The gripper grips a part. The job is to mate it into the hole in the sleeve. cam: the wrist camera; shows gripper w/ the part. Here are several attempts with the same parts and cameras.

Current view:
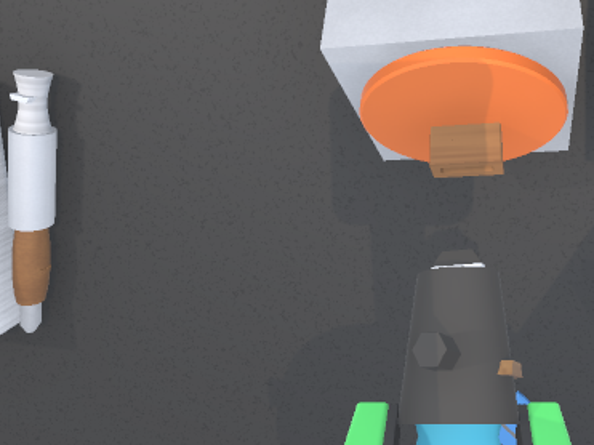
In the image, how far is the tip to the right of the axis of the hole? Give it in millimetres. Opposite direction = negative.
-2.3
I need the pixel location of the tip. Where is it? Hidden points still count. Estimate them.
(457, 251)
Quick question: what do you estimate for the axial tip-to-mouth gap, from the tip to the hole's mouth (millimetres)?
20.1 mm

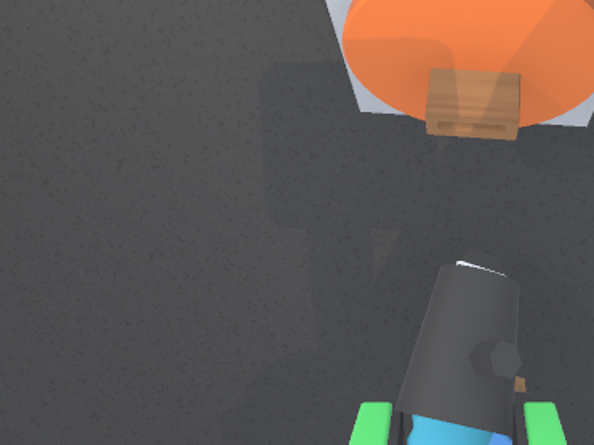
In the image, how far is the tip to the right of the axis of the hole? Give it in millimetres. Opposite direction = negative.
+4.4
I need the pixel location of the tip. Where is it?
(484, 254)
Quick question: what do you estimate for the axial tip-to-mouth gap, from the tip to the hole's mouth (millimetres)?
15.3 mm

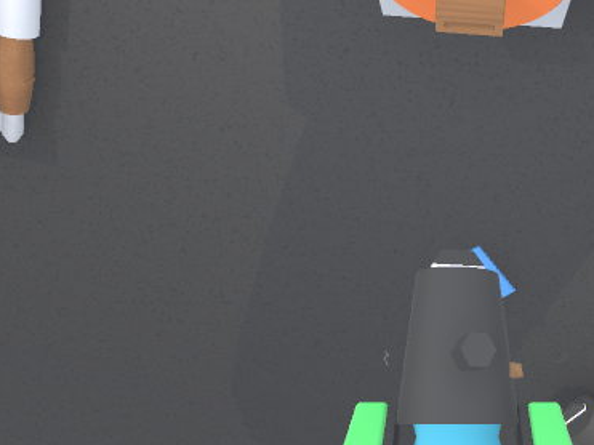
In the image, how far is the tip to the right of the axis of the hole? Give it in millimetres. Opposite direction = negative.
+2.2
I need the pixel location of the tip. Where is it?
(457, 251)
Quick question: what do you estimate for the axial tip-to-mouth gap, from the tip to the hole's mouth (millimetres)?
57.8 mm

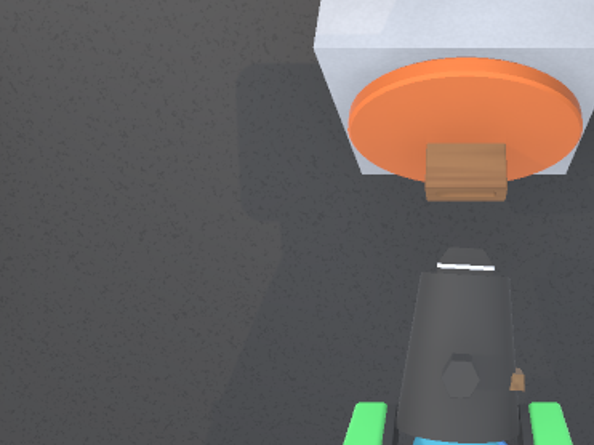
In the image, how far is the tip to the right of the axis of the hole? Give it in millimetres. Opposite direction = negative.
0.0
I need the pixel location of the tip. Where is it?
(466, 248)
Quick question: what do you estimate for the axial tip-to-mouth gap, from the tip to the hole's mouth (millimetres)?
10.9 mm

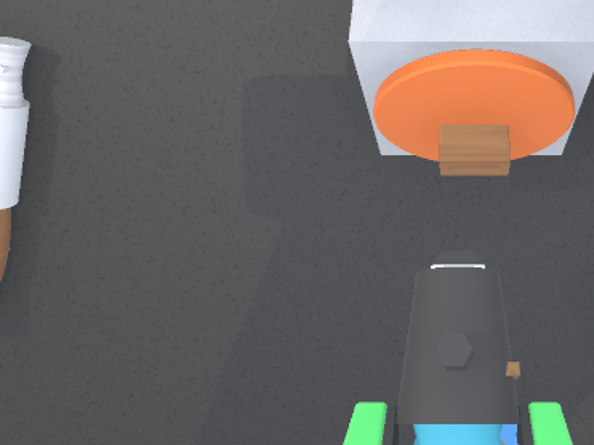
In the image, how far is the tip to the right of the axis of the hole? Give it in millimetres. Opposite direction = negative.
-4.3
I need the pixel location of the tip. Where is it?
(457, 251)
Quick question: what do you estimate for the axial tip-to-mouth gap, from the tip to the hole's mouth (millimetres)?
22.1 mm

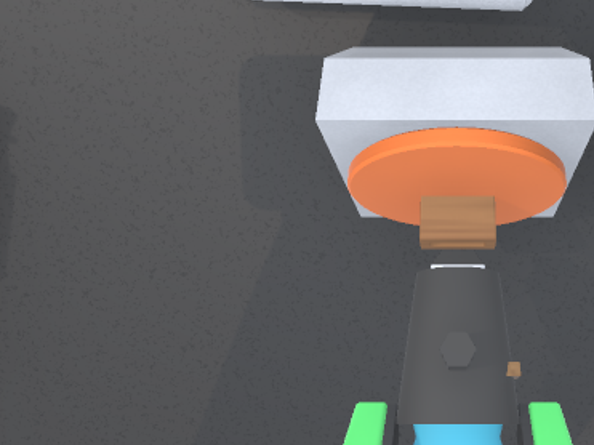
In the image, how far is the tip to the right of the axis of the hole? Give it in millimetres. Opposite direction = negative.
0.0
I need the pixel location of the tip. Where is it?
(457, 251)
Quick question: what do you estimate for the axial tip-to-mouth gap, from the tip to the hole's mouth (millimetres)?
1.7 mm
